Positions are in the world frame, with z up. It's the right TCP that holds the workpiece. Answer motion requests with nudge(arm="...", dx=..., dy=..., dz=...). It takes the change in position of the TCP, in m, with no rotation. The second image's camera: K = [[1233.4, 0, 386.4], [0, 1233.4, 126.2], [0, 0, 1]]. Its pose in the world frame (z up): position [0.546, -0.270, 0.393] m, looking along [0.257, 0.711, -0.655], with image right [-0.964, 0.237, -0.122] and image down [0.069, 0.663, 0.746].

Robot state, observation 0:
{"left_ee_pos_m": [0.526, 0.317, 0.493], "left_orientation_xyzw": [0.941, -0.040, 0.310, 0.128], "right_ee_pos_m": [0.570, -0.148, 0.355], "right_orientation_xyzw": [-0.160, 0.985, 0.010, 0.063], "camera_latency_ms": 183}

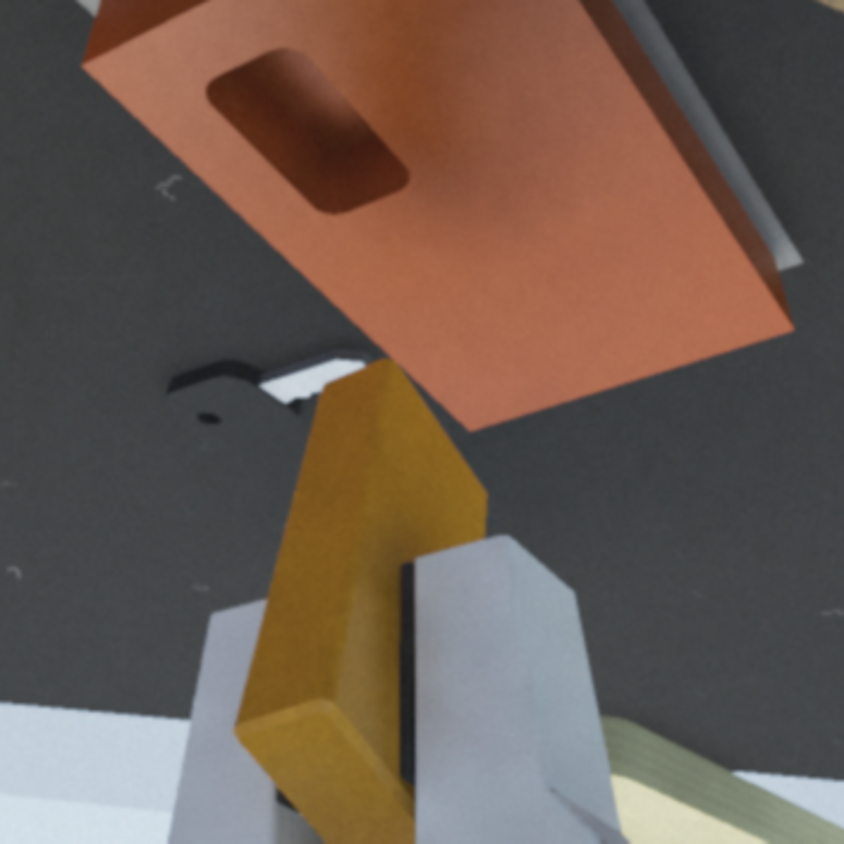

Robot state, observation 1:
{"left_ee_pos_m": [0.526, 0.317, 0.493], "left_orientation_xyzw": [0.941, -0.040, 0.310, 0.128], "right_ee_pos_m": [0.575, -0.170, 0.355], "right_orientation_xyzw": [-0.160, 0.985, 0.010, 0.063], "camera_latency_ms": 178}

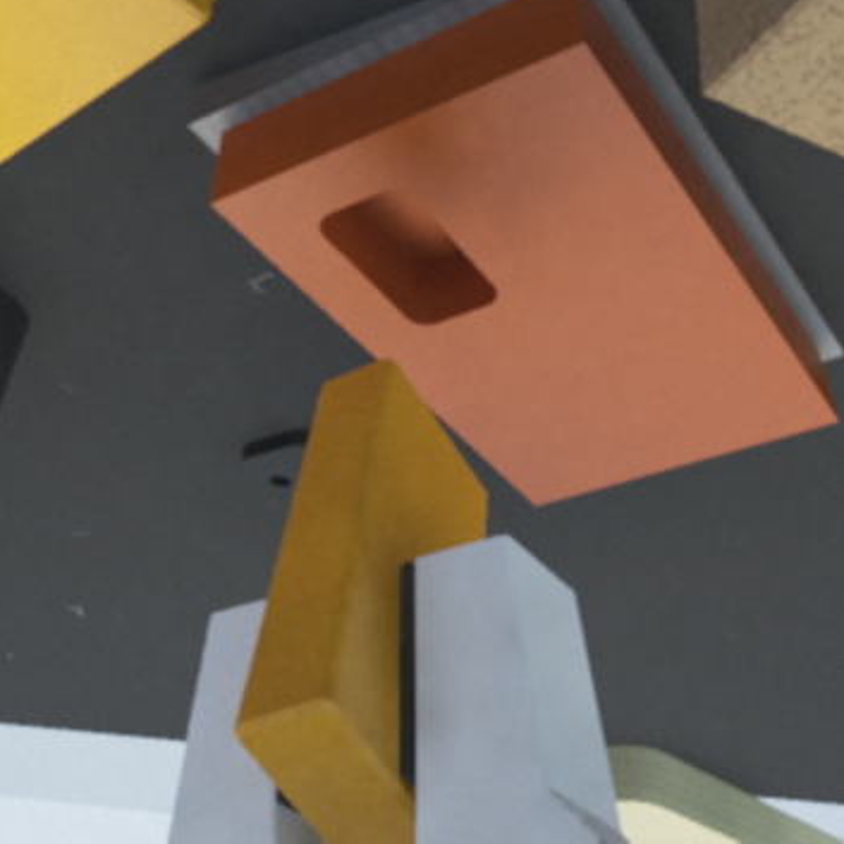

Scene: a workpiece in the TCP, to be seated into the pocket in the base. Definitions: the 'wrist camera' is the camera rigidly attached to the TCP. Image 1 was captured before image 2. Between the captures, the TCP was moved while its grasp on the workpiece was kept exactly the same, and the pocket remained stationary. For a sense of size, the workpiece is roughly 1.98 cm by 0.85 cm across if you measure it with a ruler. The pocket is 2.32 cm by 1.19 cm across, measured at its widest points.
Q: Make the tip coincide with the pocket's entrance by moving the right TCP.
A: nudge(arm="right", dx=0.002, dy=0.001, dz=-0.022)
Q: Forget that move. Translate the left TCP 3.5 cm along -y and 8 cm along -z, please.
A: nudge(arm="left", dx=0.000, dy=-0.035, dz=-0.080)
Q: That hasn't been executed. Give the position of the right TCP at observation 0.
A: [0.570, -0.148, 0.355]
